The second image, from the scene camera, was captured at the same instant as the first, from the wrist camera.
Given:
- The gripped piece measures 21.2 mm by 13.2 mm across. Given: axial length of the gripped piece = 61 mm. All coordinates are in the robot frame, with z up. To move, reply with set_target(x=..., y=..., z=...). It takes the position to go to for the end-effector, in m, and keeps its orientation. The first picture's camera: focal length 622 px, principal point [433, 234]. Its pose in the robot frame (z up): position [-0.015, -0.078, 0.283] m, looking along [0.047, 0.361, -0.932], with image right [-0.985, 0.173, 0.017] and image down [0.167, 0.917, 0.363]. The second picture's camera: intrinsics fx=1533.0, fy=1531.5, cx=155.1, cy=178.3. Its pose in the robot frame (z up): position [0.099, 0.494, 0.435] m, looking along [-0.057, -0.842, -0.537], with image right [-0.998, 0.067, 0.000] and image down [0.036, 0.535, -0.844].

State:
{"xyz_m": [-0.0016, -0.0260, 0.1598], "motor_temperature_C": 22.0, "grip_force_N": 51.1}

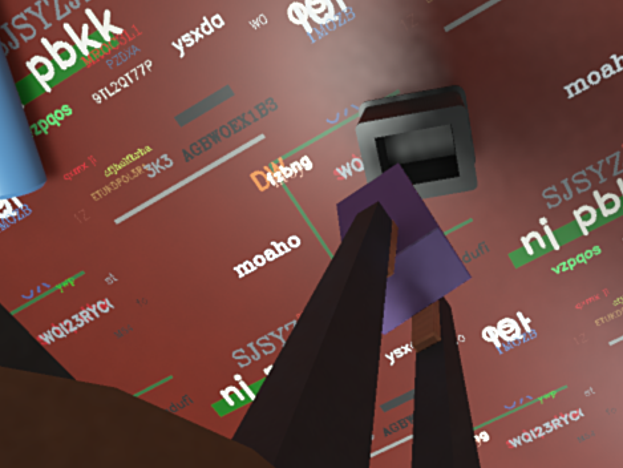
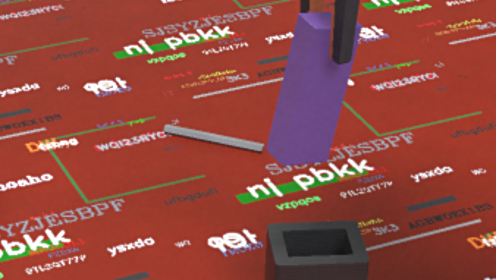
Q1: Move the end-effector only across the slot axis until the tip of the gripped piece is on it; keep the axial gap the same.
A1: set_target(x=-0.0125, y=-0.0262, z=0.1598)
